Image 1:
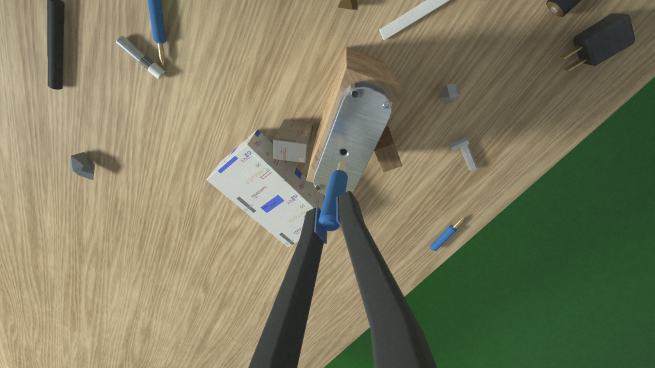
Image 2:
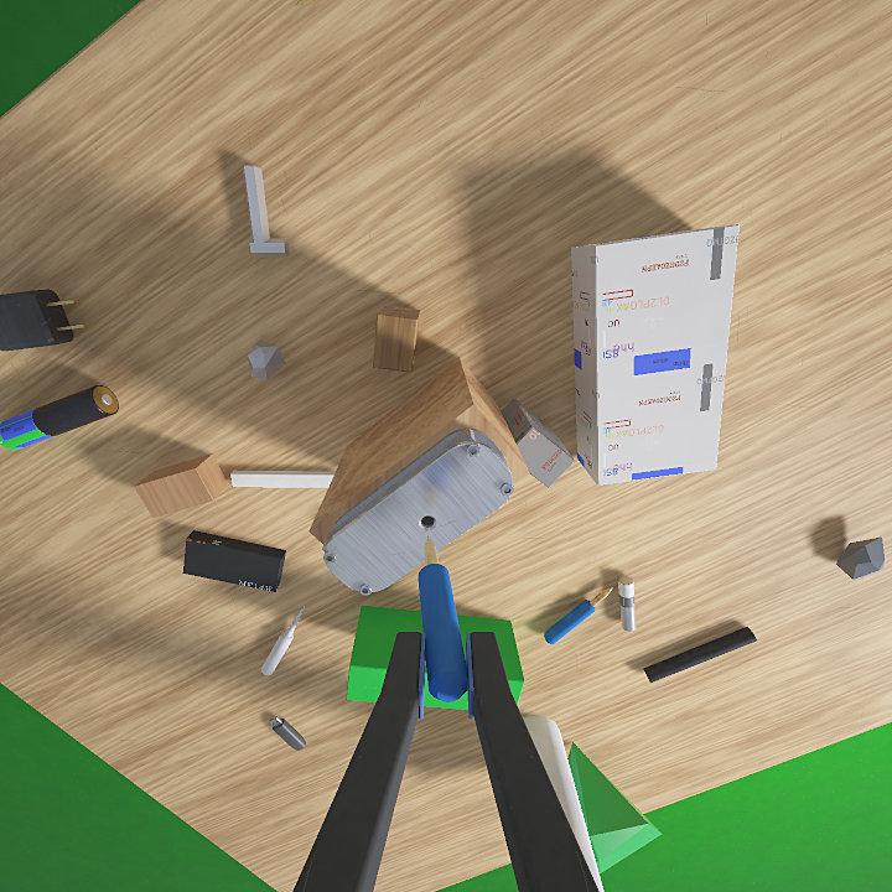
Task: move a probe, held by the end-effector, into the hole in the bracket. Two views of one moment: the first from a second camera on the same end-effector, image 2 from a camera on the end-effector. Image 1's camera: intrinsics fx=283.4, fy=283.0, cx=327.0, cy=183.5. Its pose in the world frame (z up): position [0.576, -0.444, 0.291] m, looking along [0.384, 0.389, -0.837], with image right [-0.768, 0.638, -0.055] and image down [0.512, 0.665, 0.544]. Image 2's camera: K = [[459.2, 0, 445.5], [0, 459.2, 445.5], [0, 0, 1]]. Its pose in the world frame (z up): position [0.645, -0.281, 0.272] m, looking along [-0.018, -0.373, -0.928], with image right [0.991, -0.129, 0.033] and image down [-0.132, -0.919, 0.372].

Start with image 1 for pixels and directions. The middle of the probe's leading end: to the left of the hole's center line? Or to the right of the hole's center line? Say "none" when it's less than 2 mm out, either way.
none
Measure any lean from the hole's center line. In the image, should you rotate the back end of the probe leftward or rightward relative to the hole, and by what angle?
Rightward, 5°
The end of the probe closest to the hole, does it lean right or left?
It leans right.
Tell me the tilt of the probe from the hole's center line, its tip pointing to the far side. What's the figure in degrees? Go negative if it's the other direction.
-1
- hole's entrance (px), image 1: (343, 152)
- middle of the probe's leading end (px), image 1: (343, 159)
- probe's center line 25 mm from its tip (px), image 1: (338, 179)
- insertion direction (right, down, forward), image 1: [0.06, -0.54, 0.84]
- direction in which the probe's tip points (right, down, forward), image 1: [0.15, -0.55, 0.82]
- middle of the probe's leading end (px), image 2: (428, 536)
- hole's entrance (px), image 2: (427, 523)
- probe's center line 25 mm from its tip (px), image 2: (434, 582)
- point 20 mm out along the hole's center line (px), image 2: (427, 553)
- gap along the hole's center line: 9.7 mm
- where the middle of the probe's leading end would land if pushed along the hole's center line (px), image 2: (428, 523)
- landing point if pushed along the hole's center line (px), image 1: (343, 152)
